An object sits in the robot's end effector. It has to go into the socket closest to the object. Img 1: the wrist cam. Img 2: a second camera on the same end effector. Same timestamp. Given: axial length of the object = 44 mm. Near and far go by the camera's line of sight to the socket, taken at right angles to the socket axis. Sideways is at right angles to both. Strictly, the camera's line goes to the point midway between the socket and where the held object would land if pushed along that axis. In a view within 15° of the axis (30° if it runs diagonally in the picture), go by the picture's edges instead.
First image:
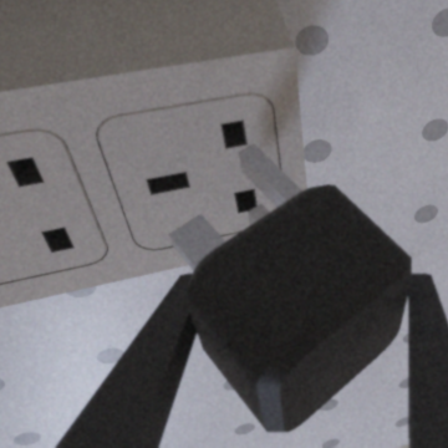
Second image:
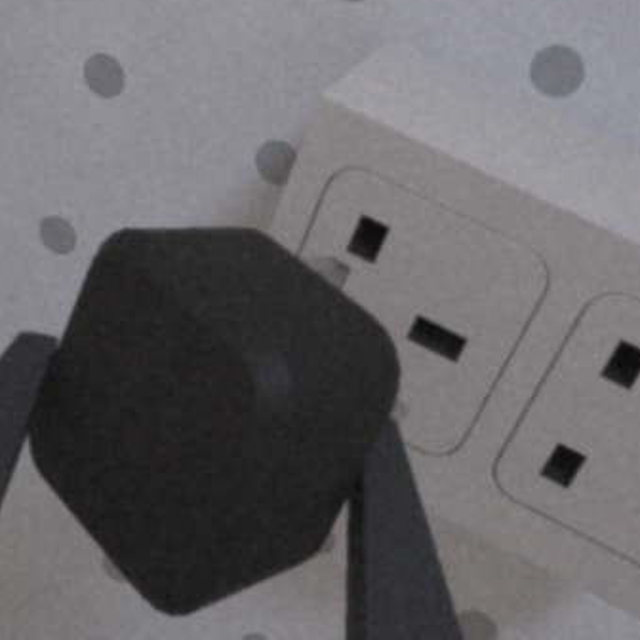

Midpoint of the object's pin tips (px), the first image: (215, 209)
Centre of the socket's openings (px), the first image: (200, 177)
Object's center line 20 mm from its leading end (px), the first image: (270, 270)
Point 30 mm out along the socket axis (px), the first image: (214, 272)
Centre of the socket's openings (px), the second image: (395, 318)
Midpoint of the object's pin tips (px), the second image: (351, 373)
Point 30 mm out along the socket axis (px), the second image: (343, 416)
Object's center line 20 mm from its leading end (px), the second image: (266, 391)
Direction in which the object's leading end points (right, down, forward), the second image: [0.61, 0.03, 0.79]
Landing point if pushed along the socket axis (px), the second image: (376, 327)
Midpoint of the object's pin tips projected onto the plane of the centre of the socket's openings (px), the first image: (208, 165)
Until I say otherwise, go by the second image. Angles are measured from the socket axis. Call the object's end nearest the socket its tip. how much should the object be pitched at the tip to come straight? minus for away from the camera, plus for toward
+9°
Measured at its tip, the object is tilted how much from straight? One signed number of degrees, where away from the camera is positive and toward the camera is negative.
+9°
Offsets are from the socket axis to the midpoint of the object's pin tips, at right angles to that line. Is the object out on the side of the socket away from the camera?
Yes
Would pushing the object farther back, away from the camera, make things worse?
Yes
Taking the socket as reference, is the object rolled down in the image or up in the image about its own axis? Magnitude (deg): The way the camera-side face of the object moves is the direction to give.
2° up
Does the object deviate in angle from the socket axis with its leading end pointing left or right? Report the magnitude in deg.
26° right
